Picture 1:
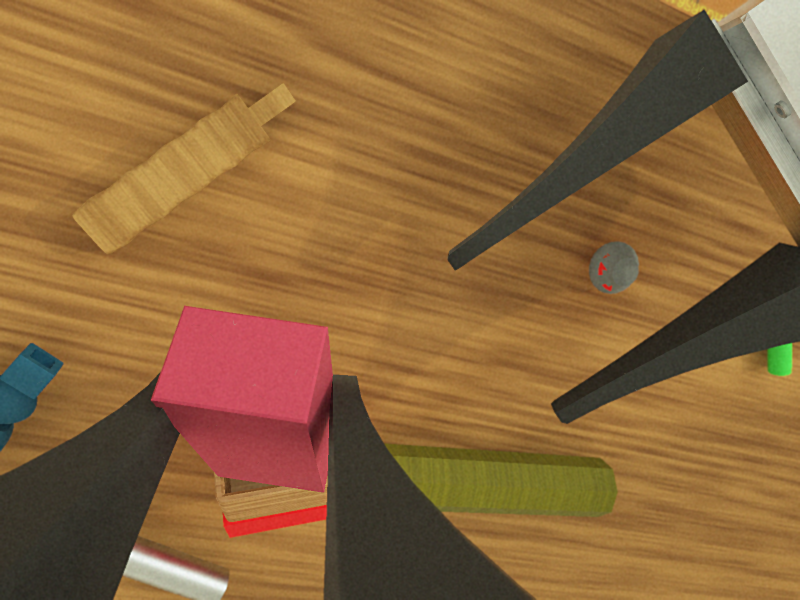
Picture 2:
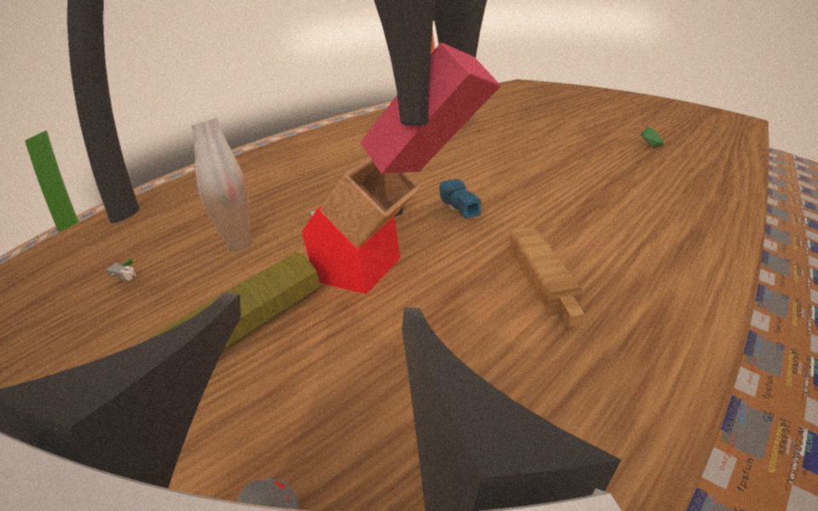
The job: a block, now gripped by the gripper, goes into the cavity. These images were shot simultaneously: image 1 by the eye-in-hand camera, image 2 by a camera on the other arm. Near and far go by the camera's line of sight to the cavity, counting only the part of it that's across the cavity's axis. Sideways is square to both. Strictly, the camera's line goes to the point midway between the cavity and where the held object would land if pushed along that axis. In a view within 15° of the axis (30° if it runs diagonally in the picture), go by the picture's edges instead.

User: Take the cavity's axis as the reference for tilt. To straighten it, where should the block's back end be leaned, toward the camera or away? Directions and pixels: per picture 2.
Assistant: It should be leaned toward the camera.

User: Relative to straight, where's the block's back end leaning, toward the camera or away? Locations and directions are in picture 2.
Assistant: It's leaning away from the camera.

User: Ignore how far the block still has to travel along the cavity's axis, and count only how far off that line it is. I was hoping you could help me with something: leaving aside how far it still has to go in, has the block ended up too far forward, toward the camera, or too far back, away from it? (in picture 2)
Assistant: back

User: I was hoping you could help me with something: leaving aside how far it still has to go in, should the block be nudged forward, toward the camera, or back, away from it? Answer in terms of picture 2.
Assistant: forward

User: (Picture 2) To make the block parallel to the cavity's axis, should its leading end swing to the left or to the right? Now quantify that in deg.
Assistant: Right, 1°

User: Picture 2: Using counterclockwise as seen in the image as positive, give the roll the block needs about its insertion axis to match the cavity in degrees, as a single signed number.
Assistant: 20

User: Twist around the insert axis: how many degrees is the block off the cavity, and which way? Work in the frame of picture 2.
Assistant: 20°, clockwise

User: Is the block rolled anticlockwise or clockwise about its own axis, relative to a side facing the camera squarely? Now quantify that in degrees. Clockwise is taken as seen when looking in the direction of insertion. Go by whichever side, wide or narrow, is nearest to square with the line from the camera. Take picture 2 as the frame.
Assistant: Clockwise, 30°

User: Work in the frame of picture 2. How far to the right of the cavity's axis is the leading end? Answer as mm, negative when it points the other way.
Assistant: -5

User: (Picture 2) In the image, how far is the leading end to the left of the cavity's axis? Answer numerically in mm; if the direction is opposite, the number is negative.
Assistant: 5

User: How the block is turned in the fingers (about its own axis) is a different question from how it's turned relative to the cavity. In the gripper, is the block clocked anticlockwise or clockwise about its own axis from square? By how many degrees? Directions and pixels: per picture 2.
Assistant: Clockwise, 8°
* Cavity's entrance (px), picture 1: (278, 442)
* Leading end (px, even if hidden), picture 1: (279, 448)
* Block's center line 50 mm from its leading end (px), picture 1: (250, 379)
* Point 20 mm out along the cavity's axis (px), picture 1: (277, 419)
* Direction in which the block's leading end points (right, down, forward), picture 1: [-0.06, 0.48, 0.87]
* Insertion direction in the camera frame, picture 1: [-0.15, 0.50, 0.85]
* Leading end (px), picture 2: (390, 158)
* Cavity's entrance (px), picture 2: (385, 180)
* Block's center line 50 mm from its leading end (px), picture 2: (458, 79)
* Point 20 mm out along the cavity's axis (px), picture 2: (407, 154)
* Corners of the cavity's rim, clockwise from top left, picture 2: (350, 175), (384, 154), (416, 185), (385, 211)
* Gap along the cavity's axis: 11 mm
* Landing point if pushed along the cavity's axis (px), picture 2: (377, 173)
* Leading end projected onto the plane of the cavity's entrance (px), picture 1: (280, 460)

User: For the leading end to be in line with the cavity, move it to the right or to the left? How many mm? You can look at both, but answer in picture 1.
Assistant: 0 mm

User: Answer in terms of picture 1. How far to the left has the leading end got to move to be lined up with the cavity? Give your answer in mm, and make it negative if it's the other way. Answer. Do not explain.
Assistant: 0

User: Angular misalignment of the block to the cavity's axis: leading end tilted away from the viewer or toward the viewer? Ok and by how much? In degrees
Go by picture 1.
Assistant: 0°

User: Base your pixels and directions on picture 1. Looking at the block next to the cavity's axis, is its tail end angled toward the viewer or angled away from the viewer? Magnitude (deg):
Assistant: 0°
